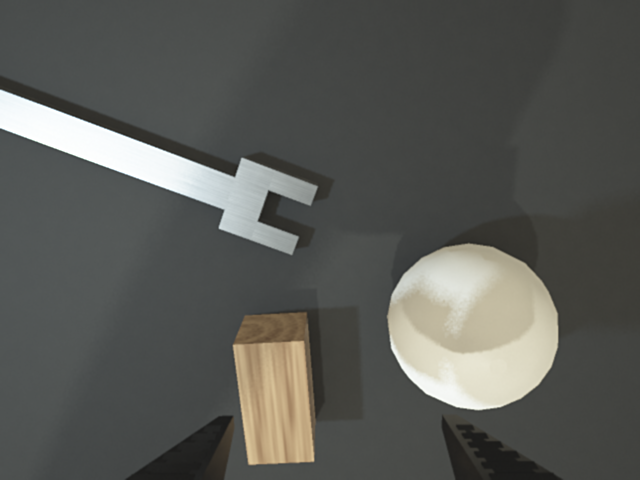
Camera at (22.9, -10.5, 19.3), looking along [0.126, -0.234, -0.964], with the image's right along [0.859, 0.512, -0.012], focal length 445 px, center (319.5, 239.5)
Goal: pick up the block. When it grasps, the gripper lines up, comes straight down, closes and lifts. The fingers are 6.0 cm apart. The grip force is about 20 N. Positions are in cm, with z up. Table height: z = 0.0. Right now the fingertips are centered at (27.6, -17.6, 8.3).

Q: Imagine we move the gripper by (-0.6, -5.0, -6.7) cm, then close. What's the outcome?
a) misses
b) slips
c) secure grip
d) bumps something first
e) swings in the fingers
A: c

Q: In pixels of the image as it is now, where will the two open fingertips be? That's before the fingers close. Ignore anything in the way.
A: (200, 399) and (330, 398)
